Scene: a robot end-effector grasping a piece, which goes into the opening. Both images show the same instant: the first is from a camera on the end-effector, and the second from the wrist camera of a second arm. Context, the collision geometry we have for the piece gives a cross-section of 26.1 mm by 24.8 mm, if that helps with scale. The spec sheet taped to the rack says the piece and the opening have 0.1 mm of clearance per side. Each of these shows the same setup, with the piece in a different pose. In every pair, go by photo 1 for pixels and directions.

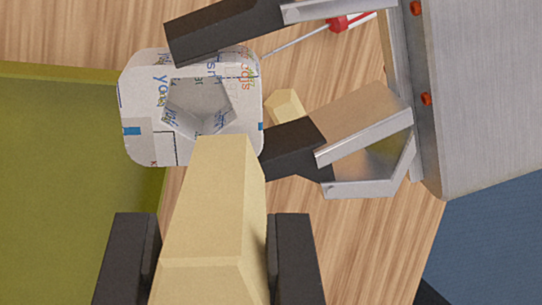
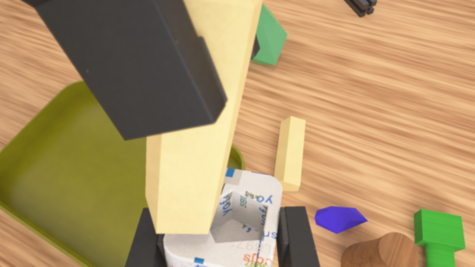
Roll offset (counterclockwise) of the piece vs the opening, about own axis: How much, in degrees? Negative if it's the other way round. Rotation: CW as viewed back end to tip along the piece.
1

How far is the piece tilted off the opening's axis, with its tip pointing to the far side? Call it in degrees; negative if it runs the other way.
9

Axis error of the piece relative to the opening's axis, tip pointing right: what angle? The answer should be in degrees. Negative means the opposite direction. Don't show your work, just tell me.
2

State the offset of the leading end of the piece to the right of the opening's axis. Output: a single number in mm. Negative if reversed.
11

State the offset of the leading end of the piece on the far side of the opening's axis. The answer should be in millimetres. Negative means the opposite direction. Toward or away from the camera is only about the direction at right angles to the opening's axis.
15

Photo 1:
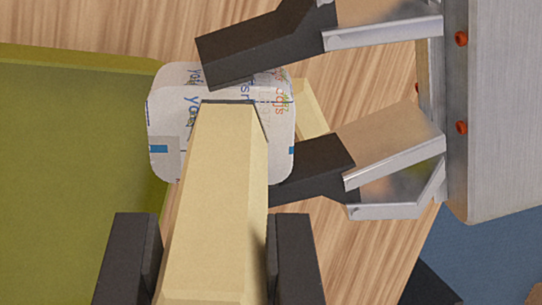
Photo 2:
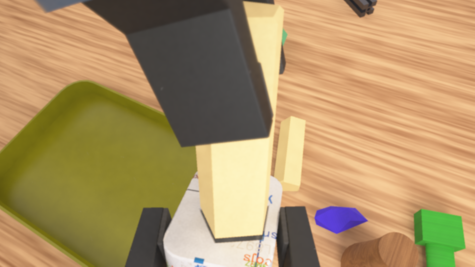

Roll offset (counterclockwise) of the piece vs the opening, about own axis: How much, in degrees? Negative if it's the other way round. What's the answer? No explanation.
0

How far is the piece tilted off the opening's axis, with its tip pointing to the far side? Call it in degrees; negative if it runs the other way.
-2

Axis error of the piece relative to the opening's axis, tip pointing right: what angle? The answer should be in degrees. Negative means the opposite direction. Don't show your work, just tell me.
1

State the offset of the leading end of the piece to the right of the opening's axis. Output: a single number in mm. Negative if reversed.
0

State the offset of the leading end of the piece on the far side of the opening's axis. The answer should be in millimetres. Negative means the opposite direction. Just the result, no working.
0
